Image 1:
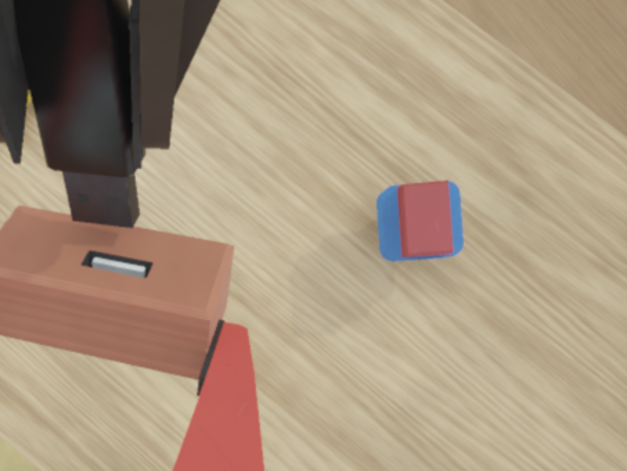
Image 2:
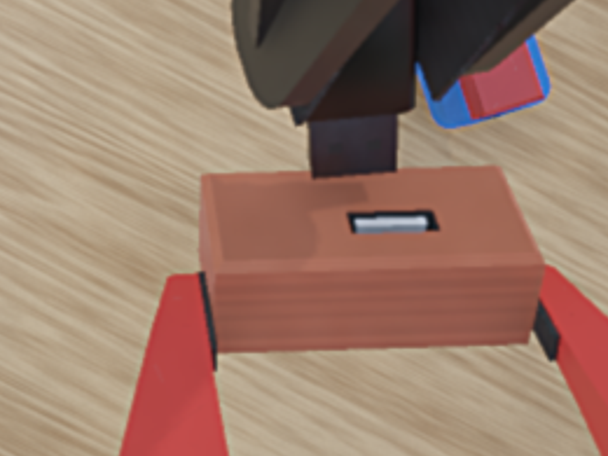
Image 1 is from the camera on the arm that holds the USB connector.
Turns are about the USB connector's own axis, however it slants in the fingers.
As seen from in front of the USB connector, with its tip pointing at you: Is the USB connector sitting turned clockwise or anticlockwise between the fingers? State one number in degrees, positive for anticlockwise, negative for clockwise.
+16.2

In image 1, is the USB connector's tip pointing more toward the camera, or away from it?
Away
